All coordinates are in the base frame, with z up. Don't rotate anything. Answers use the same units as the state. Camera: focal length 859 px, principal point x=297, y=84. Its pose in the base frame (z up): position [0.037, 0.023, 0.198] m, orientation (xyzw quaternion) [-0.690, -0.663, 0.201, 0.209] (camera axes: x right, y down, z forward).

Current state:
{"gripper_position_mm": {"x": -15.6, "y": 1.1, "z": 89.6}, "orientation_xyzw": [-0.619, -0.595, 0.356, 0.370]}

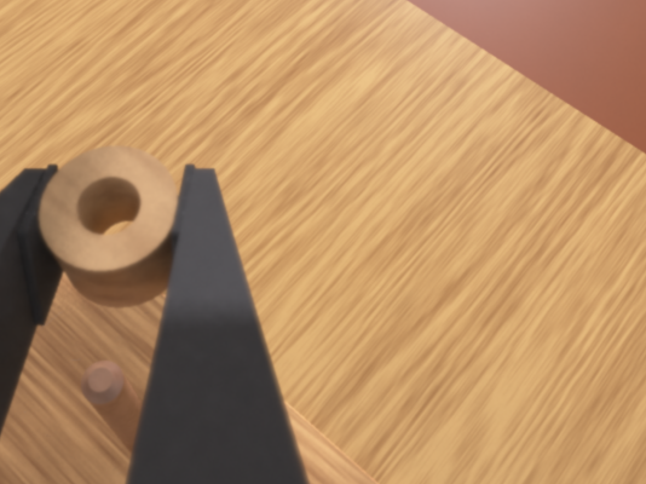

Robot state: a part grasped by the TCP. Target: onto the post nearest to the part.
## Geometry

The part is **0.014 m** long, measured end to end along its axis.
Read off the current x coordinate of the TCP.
-15.6 mm
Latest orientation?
[-0.619, -0.595, 0.356, 0.370]
